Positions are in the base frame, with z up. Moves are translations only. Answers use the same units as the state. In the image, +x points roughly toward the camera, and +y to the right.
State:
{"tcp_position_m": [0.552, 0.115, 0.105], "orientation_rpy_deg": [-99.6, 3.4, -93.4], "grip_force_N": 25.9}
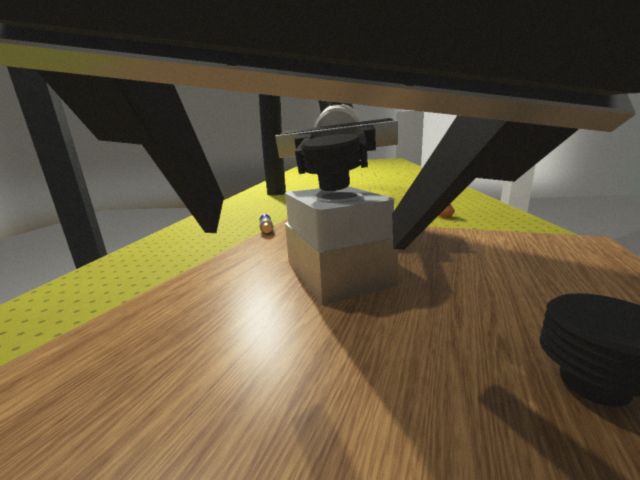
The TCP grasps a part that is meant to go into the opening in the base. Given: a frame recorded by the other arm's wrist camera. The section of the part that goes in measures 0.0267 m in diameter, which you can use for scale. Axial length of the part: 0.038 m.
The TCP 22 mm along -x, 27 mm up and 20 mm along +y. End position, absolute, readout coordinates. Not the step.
[0.530, 0.135, 0.132]
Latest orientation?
[-99.6, 3.4, -93.4]
